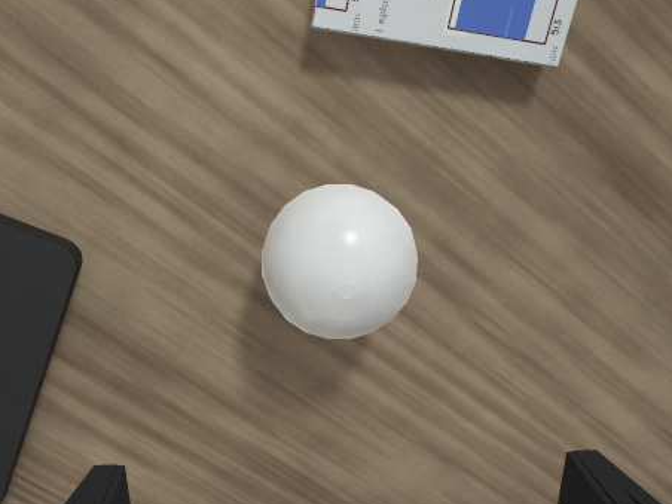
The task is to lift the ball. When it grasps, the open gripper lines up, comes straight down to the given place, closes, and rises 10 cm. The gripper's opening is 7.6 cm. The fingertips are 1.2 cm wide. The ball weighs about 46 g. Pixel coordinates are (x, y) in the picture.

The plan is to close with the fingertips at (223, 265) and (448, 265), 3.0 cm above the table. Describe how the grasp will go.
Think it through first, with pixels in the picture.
Way in: clear.
The fingers overlap it by 2.3 cm from their tips.
Width at the pads: 5.0 cm
Once gripped, the pads press on it about 10° from head-on.
Weight: about 46 g
Center of mass: (338, 261), 0.1 cm horizontally from the middle of where it's gripped
The pads can hold that.
Answer: It's held firmly, and lifts cleanly.
